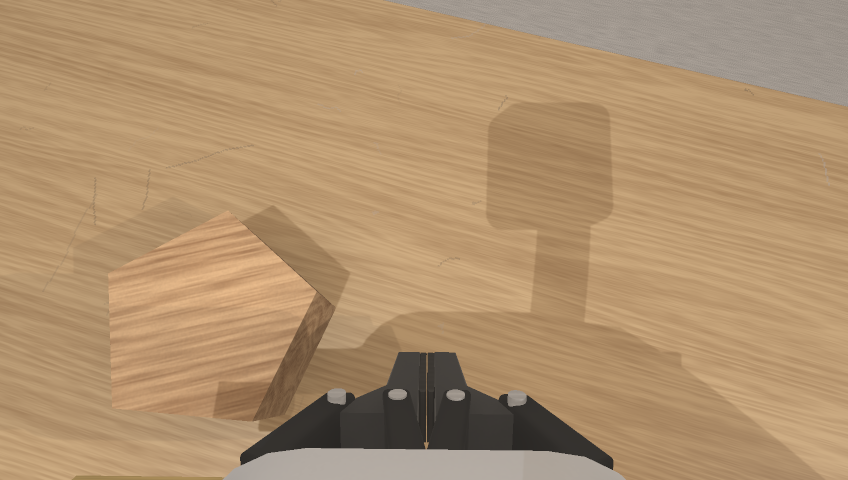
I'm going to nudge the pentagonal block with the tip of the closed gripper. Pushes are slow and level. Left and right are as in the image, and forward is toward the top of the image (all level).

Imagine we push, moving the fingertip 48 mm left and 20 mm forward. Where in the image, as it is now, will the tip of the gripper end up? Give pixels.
(280, 313)

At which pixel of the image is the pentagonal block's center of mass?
(225, 323)

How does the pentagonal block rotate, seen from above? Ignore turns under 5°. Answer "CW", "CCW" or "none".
CCW

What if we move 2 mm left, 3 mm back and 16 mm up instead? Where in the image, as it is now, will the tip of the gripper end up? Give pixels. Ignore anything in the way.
(421, 386)

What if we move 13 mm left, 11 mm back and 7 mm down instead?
(387, 411)

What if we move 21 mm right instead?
(491, 375)

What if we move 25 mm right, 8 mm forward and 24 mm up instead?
(519, 342)

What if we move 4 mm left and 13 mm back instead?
(413, 419)

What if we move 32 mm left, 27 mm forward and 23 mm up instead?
(315, 277)
